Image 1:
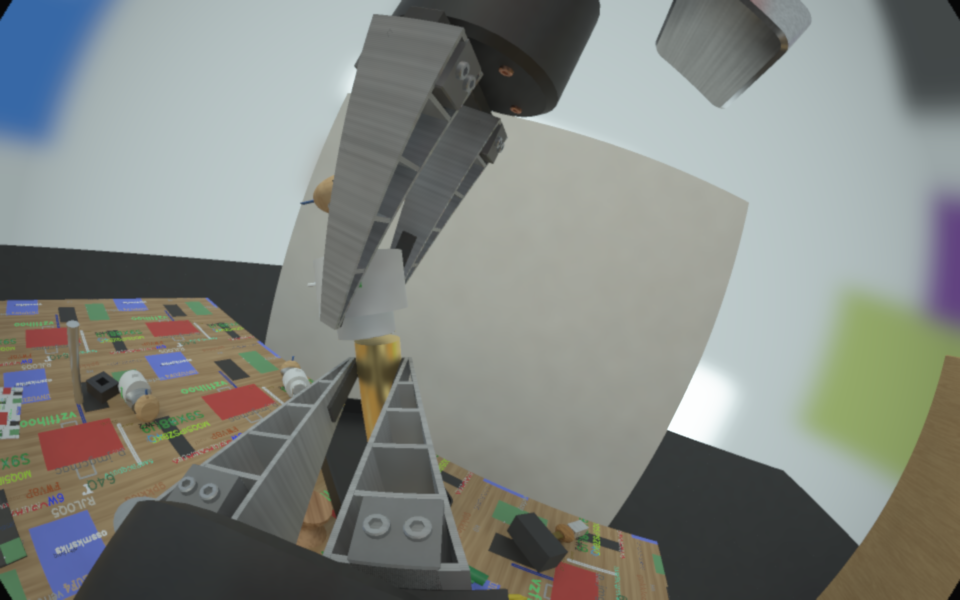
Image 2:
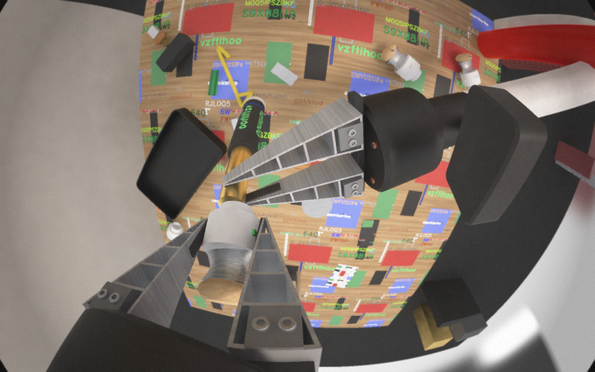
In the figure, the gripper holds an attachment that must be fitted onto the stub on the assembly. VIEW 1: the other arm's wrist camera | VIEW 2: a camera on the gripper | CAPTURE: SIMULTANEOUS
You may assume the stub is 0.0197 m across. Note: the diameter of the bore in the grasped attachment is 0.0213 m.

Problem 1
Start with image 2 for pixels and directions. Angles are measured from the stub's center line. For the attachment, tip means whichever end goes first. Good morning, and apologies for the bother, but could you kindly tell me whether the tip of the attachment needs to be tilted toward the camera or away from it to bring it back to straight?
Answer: Away
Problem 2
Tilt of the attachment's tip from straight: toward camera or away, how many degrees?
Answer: Toward, 6.2°
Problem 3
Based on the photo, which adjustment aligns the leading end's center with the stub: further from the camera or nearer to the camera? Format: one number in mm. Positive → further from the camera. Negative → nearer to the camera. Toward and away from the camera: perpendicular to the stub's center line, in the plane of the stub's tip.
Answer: -0.8
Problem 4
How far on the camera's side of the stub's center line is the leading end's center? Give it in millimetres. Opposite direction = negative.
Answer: -0.8
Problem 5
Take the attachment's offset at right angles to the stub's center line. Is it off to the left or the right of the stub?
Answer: right
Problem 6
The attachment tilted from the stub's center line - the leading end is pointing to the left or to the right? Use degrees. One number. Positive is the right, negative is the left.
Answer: 0.4
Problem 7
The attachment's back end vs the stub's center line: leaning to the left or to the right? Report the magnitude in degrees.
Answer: left, 0.4°
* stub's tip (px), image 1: [377, 339]
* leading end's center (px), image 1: [367, 334]
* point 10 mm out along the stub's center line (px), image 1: [375, 316]
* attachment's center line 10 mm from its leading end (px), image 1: [363, 310]
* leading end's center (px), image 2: [236, 209]
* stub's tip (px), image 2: [231, 204]
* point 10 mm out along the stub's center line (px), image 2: [228, 216]
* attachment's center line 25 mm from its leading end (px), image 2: [231, 242]
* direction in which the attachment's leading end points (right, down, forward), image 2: [0.00, -0.80, 0.60]
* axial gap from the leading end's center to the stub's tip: 2.9 mm
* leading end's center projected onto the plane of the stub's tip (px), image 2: [237, 206]
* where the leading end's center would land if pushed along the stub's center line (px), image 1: [367, 341]
